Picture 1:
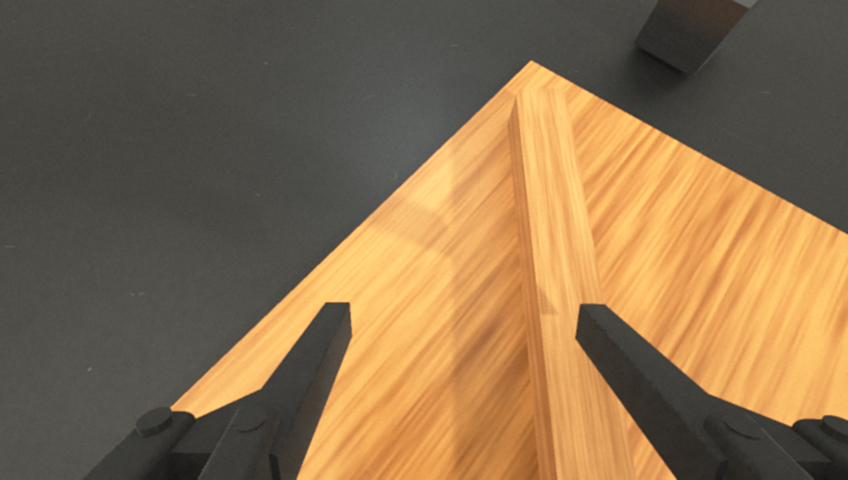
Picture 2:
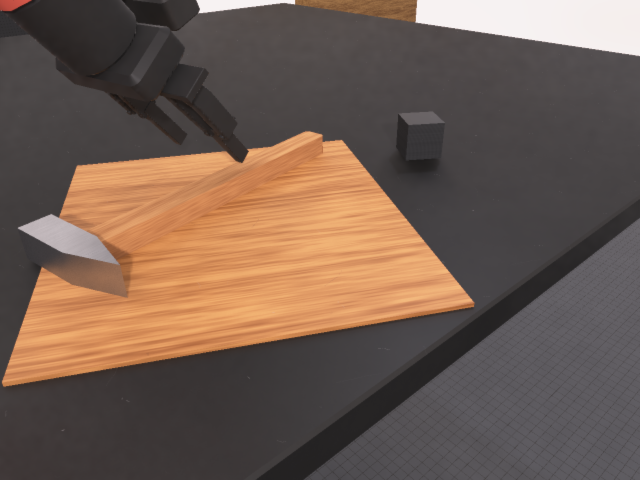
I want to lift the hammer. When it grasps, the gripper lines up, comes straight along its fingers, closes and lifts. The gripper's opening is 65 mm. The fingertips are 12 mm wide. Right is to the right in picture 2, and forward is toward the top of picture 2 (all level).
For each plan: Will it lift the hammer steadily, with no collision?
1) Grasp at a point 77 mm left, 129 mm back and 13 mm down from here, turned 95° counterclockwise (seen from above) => Yes
